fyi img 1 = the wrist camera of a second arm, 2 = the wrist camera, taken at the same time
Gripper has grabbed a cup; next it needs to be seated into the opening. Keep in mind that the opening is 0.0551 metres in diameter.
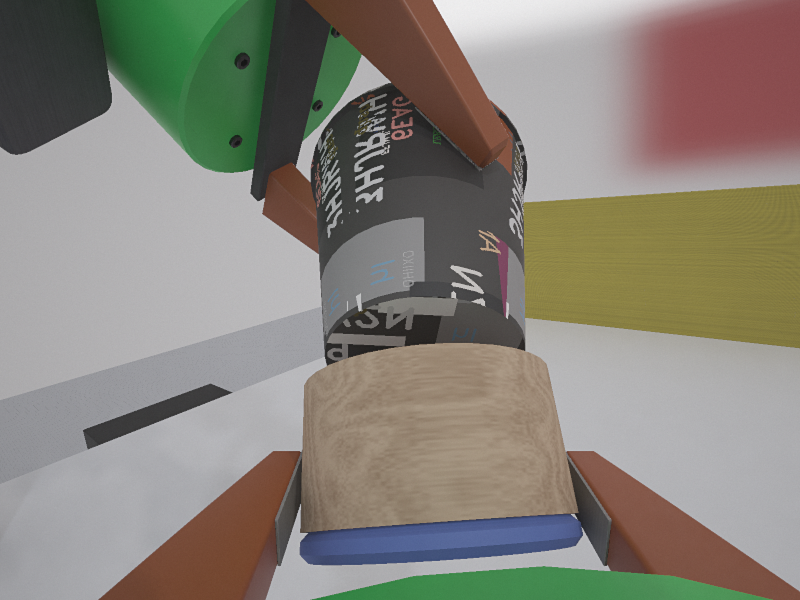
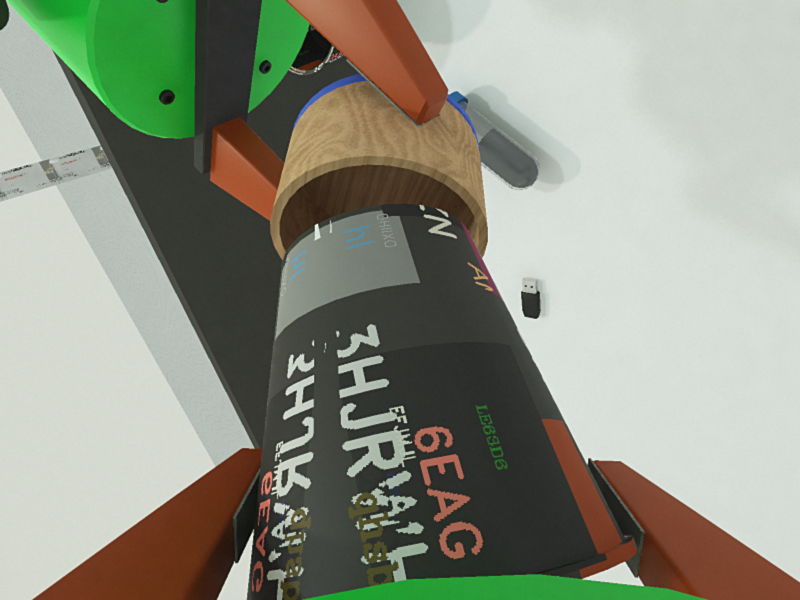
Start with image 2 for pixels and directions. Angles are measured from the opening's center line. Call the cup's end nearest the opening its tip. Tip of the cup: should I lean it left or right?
Right.

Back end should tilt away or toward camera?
toward
